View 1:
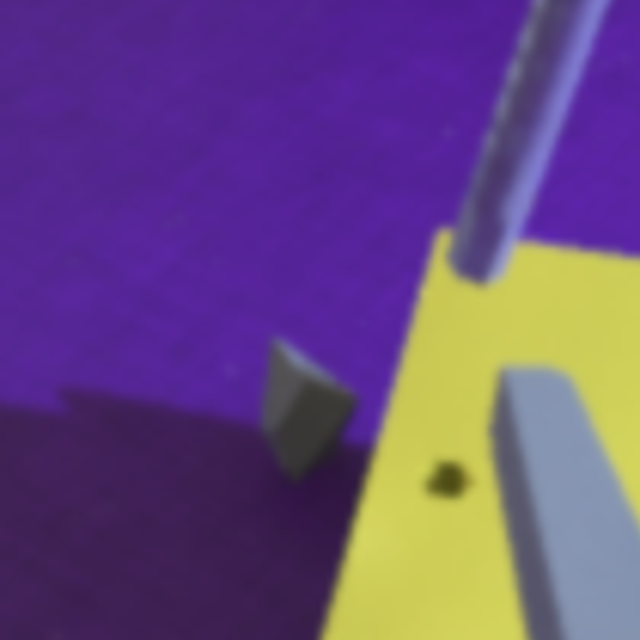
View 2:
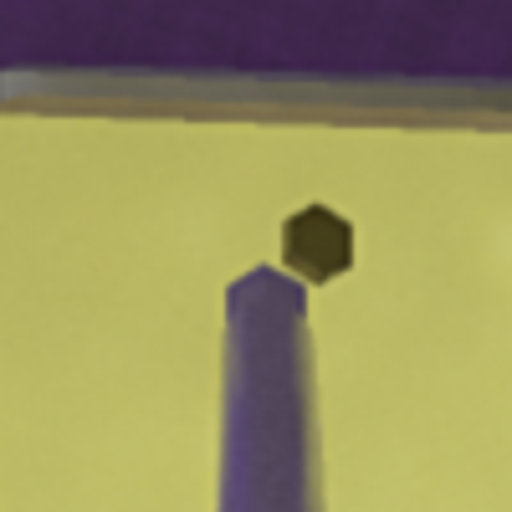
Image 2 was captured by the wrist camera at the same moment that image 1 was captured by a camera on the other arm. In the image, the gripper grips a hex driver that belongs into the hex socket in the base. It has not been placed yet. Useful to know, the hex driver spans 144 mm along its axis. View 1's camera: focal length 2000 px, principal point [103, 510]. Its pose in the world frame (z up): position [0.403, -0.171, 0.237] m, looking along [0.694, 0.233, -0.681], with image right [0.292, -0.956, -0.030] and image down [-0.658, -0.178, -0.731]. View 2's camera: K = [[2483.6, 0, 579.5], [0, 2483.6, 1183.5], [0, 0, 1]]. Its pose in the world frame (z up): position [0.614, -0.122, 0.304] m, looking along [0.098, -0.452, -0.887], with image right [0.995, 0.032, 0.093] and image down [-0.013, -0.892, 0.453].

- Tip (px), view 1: [472, 269]
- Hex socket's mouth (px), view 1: [446, 479]
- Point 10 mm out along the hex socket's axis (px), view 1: [451, 429]
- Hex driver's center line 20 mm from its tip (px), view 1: [521, 135]
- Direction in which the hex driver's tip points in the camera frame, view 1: [-0.16, 0.70, 0.70]
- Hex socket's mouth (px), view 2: [317, 244]
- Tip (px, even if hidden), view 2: [267, 306]
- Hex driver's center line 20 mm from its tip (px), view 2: [269, 394]
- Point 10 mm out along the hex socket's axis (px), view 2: [307, 256]
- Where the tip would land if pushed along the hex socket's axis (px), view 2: [312, 251]
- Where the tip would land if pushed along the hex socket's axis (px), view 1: [450, 482]
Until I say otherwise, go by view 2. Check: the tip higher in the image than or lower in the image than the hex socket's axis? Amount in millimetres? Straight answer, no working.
1 mm lower
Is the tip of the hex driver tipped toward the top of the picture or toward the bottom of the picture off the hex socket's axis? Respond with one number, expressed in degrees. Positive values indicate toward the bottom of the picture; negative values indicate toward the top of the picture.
-11.0
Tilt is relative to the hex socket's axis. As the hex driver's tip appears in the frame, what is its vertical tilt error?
Tip tilted up
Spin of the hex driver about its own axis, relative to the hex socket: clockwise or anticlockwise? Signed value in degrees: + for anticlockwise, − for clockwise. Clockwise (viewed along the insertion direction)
+1.9
